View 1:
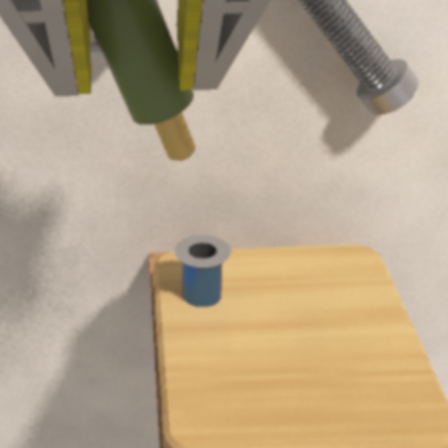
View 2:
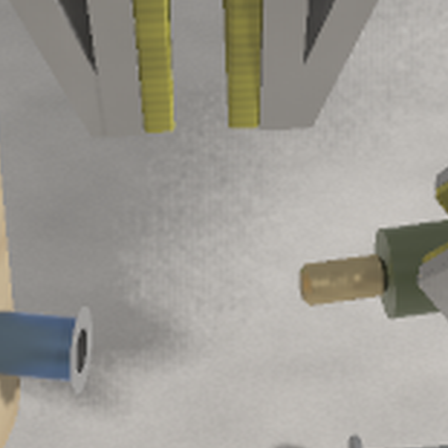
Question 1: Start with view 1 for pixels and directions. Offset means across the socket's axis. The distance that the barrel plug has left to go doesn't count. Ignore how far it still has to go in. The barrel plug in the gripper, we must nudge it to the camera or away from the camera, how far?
Away from the camera, 10.4 mm.
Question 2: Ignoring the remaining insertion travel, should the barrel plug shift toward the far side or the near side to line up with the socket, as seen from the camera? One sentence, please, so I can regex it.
It should shift toward the far side.
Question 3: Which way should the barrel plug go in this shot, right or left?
It should go right.
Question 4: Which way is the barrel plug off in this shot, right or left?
It's off to the left.
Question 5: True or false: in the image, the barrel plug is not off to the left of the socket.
False
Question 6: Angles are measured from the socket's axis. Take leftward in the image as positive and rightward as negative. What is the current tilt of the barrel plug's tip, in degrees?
-19°
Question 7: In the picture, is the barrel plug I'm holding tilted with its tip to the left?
No
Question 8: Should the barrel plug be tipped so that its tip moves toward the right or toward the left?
Its tip should move toward the left.
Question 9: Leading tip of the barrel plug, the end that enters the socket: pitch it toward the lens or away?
Toward the lens
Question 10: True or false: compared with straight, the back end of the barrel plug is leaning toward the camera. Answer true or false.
true
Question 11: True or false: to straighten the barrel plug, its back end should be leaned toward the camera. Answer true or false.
false
